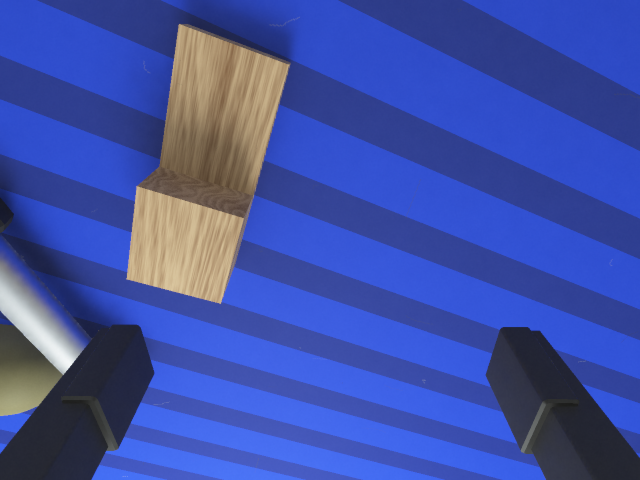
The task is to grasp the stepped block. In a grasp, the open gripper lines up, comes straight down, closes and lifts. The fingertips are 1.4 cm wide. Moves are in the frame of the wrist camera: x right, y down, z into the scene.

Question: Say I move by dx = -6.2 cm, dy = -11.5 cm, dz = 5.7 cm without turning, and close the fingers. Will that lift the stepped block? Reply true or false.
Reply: false
